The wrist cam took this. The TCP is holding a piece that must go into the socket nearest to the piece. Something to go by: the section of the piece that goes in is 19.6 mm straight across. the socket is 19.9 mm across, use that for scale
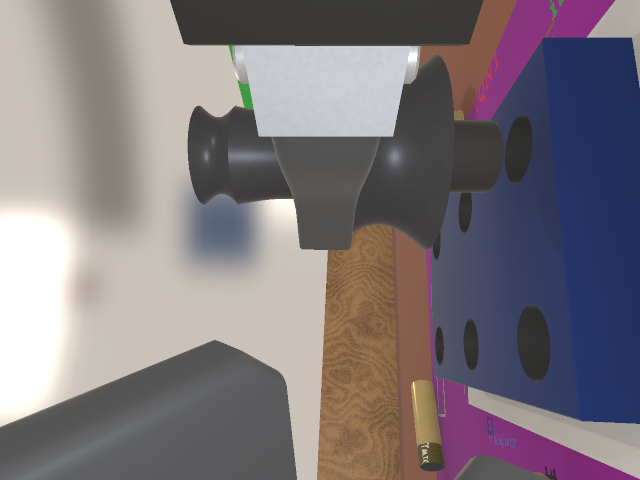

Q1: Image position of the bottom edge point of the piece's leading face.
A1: [486, 190]
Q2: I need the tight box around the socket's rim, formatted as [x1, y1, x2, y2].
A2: [505, 114, 532, 183]
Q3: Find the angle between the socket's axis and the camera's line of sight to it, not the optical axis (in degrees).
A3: 69 deg
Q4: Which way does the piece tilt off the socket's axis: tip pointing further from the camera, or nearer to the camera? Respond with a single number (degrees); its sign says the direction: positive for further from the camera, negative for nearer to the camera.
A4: 3
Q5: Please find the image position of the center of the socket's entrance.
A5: [517, 149]
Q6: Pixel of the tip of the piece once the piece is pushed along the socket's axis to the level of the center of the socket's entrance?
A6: [528, 157]
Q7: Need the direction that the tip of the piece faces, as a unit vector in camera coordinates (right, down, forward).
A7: [1.00, 0.00, -0.01]
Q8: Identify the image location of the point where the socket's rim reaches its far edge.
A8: [505, 149]
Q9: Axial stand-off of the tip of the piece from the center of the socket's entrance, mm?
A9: 10.6 mm
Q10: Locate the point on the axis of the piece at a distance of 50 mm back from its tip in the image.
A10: [310, 156]
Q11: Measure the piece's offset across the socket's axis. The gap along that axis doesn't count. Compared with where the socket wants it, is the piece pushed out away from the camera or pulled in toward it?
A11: Pulled in
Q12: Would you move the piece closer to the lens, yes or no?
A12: No
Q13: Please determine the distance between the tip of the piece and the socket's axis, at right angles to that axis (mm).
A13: 8.5 mm
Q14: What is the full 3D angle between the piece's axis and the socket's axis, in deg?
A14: 3 deg
